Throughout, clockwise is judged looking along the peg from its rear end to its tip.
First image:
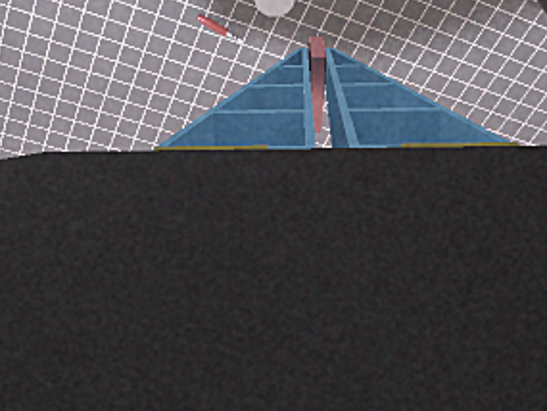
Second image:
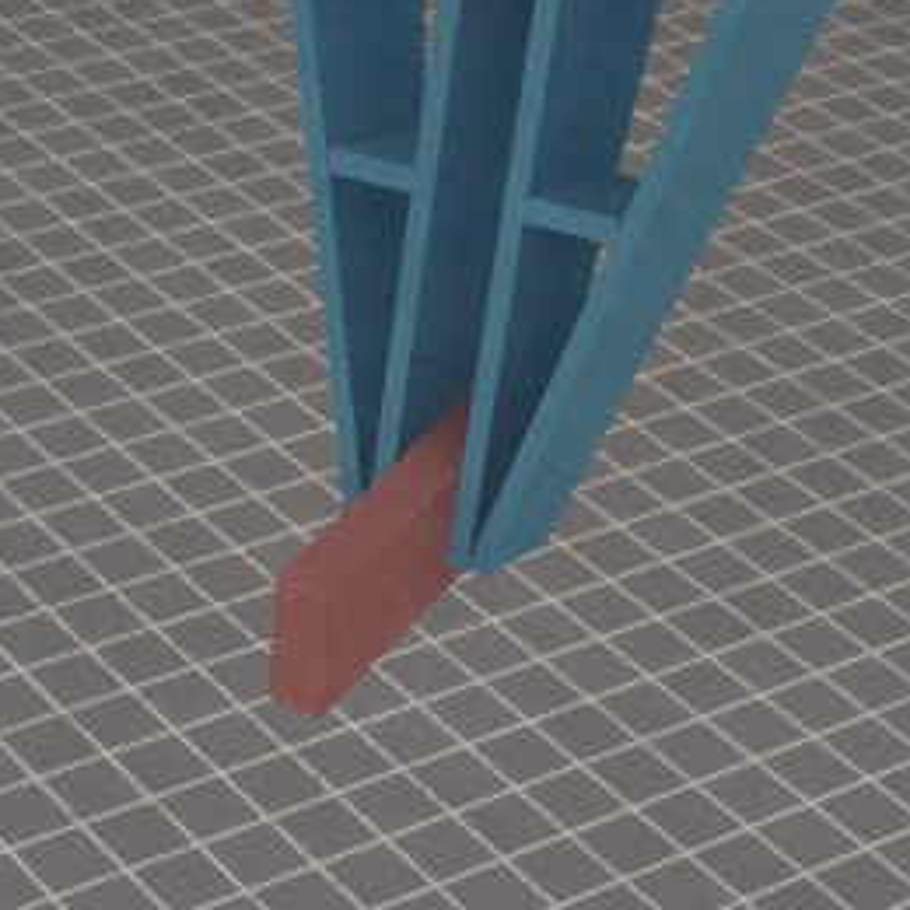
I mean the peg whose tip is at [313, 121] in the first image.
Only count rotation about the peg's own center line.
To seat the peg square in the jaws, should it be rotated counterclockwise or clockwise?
clockwise
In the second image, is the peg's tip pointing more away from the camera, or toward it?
toward
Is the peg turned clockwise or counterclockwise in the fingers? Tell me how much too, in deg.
3.2° counterclockwise
